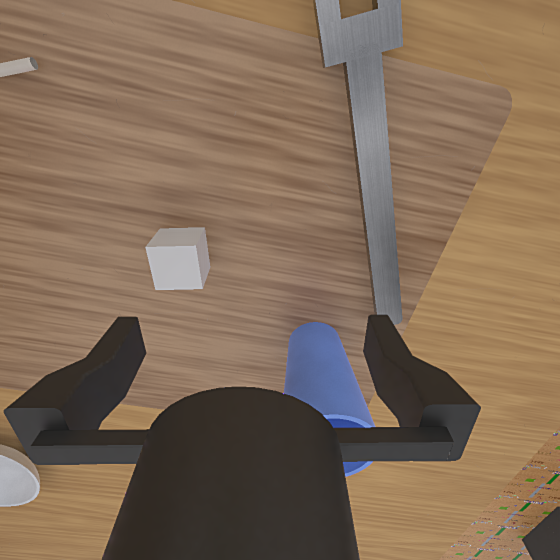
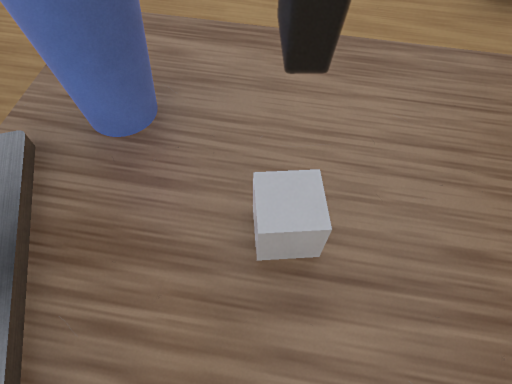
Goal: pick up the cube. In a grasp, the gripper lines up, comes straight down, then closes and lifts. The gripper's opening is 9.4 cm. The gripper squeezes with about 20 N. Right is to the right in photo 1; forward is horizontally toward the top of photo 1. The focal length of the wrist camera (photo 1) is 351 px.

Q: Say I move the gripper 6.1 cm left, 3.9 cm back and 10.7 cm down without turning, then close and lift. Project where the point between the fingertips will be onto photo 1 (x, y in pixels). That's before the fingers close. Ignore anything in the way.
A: (182, 286)

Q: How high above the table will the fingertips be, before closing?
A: 2.7 cm

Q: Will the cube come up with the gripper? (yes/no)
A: yes
